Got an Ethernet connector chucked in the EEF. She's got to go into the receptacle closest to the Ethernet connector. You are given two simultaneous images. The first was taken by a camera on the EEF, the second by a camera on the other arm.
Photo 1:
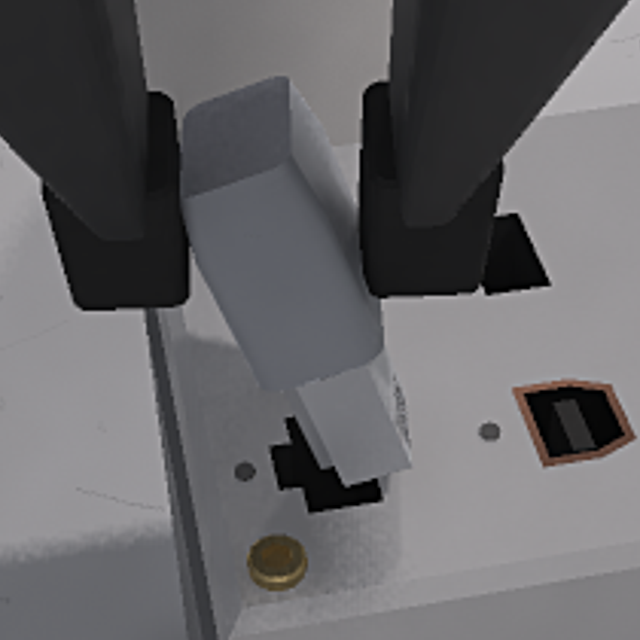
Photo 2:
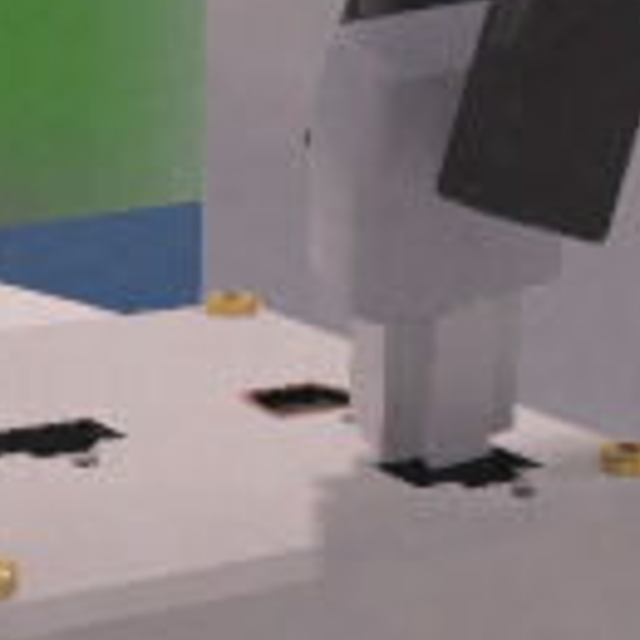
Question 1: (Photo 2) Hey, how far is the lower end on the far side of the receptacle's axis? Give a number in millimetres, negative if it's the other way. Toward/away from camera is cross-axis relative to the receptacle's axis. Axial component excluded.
3.6
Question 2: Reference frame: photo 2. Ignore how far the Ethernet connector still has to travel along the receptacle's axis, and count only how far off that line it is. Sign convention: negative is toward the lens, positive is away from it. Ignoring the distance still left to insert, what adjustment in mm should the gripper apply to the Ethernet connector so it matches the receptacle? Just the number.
-3.6
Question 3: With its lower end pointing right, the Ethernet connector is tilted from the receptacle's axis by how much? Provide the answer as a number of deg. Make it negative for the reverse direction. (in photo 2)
-1
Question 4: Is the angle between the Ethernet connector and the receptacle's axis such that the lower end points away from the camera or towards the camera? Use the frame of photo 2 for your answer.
Away
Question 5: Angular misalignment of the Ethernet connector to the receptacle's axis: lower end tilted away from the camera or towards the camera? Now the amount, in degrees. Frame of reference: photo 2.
Away, 21°
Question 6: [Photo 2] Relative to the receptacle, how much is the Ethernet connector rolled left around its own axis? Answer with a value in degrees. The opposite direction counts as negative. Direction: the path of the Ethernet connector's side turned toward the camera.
9
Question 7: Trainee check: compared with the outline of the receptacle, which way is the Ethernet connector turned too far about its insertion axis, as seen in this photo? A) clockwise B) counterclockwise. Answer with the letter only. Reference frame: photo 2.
A
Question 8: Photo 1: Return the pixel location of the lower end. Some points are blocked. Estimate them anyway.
[376, 437]
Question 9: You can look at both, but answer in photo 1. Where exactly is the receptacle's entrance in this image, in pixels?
[333, 458]
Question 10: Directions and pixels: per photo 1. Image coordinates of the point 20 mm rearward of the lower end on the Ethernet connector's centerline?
[301, 277]
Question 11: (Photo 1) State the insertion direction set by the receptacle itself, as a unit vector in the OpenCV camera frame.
[0.04, 0.69, 0.72]
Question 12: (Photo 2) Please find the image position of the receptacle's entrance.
[458, 465]
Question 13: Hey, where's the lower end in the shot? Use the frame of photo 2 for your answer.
[431, 426]
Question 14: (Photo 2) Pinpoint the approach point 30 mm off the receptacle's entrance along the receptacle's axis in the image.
[468, 92]
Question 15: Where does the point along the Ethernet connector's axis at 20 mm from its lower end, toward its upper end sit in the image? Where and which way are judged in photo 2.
[439, 214]
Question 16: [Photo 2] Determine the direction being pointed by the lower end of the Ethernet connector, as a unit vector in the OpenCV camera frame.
[-0.06, 0.89, 0.45]
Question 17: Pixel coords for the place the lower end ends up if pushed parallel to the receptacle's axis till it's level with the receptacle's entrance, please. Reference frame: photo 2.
[430, 452]
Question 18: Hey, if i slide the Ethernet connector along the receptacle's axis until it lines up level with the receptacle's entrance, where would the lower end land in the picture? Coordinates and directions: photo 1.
[375, 453]
